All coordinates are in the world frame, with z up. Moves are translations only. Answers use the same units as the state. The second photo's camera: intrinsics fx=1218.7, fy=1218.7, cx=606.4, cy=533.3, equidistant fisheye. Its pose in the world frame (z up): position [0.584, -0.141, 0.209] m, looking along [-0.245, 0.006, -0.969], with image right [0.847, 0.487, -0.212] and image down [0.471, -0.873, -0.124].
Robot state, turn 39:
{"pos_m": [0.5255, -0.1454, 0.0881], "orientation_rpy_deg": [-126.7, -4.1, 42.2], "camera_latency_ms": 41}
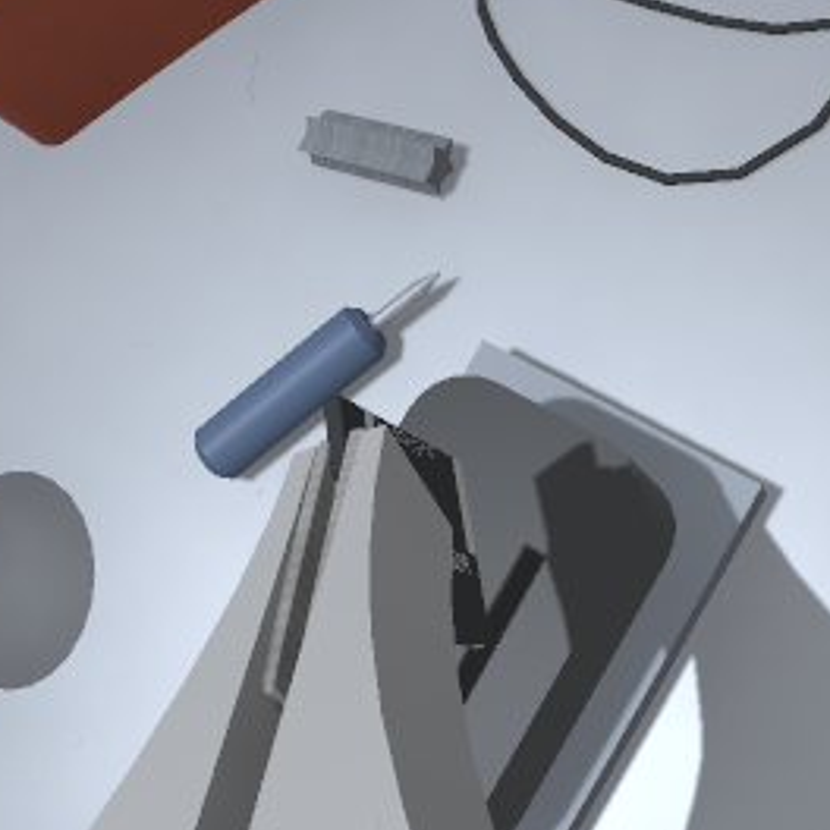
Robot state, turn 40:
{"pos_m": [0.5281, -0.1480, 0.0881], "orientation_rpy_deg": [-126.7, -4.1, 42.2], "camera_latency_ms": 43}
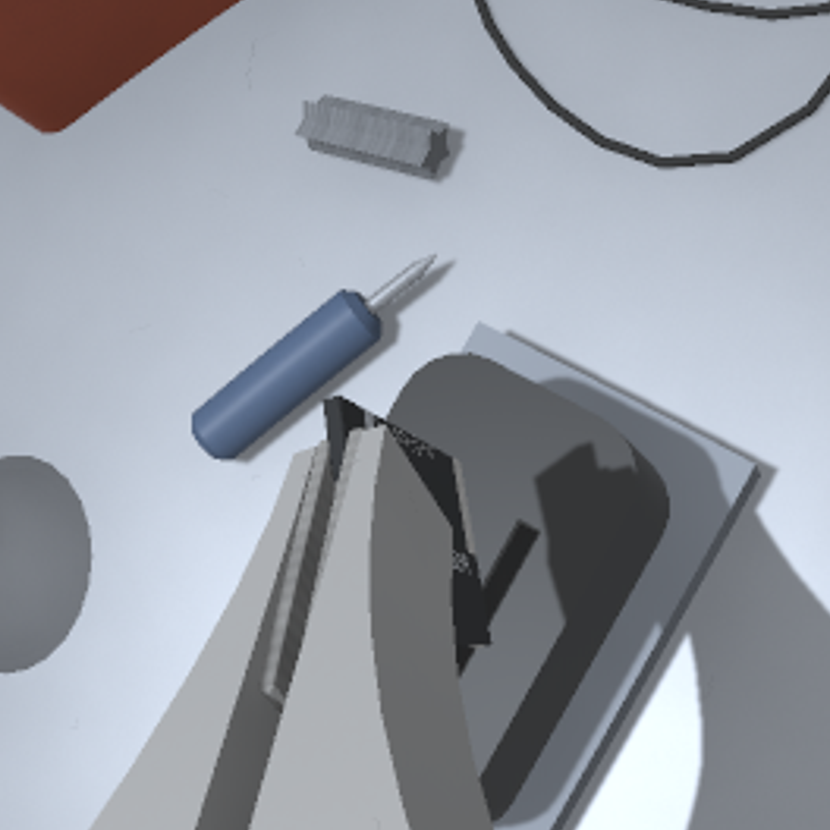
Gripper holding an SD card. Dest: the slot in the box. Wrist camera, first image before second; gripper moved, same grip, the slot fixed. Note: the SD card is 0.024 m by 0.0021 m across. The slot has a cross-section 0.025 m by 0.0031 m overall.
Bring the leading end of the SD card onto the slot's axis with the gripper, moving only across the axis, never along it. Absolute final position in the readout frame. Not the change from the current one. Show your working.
Now at [0.5281, -0.1480, 0.0881]
Move by [-0.0016, -0.0063, 0.0000]
x: 0.5281 - 0.0016 = 0.5265
y: -0.1480 - 0.0063 = -0.1543
z: 0.0881 + 0.0000 = 0.0881
Answer: [0.5265, -0.1543, 0.0881]
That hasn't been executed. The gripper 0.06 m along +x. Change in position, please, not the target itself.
[0.0600, 0.0000, 0.0000]
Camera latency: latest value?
43 ms
